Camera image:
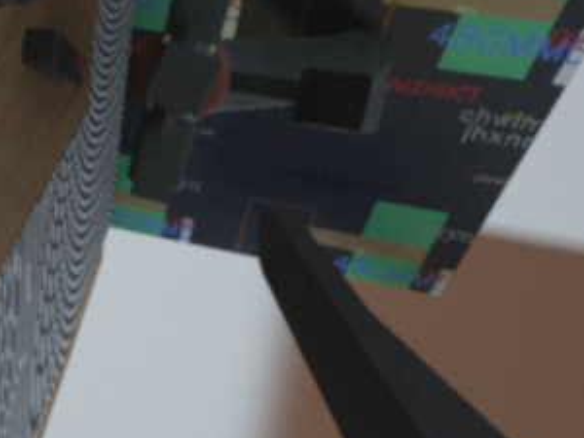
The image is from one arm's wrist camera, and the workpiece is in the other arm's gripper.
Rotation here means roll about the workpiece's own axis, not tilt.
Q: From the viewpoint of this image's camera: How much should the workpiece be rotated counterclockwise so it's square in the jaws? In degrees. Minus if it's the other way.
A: 12
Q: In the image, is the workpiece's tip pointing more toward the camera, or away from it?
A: toward
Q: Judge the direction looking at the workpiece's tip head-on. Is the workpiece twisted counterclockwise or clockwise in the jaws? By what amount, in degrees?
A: clockwise, 12°
